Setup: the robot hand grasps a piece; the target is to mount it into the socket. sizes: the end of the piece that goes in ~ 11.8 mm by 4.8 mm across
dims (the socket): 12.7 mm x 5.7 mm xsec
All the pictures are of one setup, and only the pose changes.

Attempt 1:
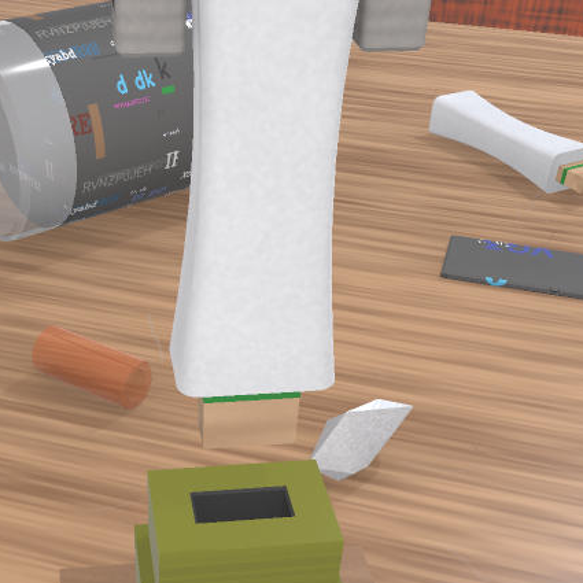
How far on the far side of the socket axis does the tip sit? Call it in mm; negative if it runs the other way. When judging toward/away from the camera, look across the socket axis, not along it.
0.0
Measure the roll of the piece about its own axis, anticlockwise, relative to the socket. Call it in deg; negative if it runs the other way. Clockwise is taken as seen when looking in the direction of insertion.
0
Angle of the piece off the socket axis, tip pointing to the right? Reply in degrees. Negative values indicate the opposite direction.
0
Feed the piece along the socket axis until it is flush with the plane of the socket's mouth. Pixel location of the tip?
(241,504)
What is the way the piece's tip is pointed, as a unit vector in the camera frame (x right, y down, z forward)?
[-0.01, 0.76, 0.65]

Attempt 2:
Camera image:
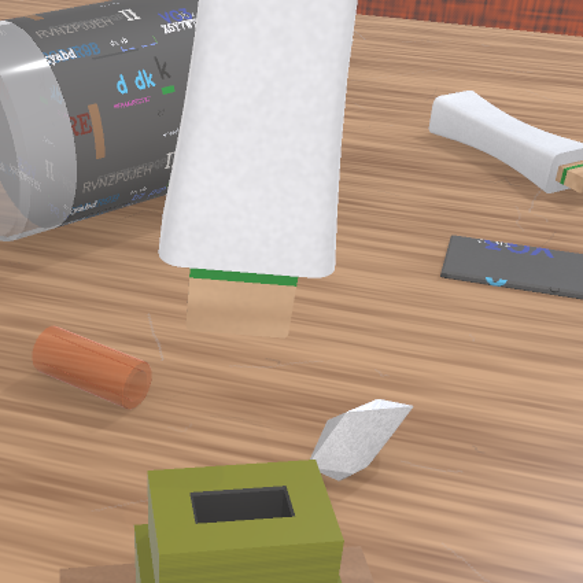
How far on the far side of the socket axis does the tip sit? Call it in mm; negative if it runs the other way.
-0.5
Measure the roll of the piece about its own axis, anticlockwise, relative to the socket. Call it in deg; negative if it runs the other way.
-9
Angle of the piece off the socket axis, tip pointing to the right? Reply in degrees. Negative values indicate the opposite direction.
-4
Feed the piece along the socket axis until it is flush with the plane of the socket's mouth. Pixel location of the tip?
(227,505)
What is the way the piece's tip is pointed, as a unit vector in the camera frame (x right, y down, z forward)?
[-0.07, 0.71, 0.70]
